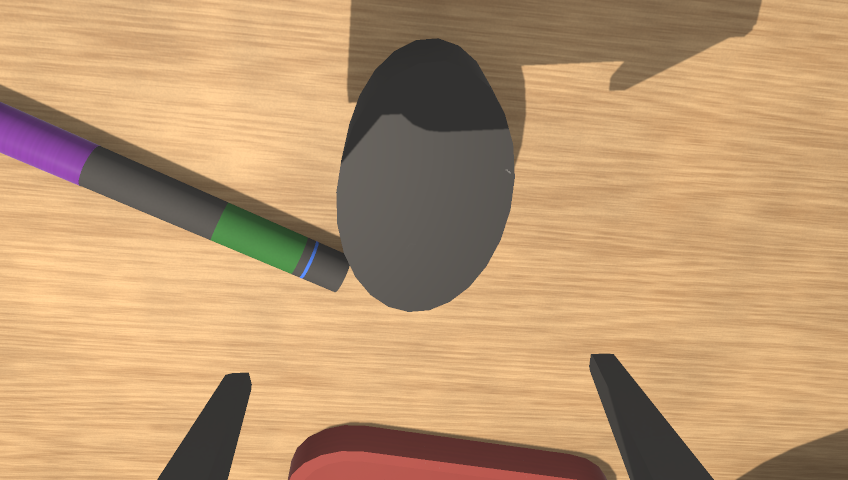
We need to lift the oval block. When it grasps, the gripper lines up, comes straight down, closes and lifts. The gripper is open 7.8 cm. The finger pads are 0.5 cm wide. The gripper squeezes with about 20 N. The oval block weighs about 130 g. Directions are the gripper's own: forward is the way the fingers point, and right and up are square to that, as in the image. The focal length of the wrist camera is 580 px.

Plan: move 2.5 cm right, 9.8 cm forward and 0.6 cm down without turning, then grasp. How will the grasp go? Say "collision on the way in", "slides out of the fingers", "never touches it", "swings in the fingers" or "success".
collision on the way in
